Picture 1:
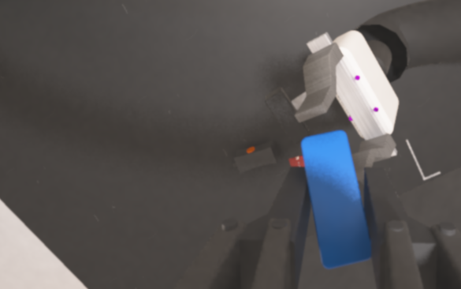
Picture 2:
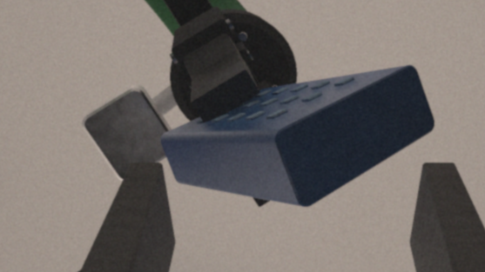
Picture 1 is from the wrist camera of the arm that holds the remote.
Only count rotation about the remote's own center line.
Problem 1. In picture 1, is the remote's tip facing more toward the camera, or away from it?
Away
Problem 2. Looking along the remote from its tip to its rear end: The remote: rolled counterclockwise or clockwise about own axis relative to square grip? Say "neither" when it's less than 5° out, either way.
Clockwise
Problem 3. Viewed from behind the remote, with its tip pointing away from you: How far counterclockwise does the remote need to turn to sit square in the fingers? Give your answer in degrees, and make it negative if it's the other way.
-12
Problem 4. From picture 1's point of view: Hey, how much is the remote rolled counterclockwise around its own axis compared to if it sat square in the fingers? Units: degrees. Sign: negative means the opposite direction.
12
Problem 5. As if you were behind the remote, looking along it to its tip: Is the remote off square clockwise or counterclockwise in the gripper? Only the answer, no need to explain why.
Counterclockwise
